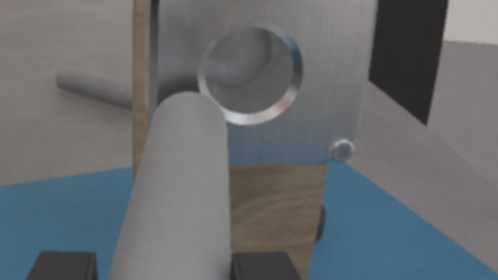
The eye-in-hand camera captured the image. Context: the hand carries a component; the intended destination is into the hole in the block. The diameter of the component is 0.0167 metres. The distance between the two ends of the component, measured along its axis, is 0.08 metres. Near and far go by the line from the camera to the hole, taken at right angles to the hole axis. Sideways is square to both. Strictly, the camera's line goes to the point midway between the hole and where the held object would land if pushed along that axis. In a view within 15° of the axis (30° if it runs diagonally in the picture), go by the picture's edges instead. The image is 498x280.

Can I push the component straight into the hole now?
No. Swing the component's rear end 9 degrees right and 5 degrees away from the camera, pivoting on its tip. Shift the component 18.2 mm right and 1.8 mm toward the camera. Then slide it straight in.
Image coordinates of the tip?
[189, 127]
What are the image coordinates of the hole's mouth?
[251, 74]
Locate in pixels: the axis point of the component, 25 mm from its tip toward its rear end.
[182, 180]
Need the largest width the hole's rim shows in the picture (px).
92 px
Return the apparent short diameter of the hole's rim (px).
85 px
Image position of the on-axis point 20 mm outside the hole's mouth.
[275, 104]
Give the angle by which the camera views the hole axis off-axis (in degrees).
22 degrees
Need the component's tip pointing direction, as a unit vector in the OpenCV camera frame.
[0.06, -0.41, 0.91]
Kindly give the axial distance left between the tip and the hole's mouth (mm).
6.4 mm
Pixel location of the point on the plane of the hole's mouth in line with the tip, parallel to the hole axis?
[185, 116]
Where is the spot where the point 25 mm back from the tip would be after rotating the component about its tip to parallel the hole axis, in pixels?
[206, 180]
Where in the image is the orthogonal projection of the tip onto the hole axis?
[258, 82]
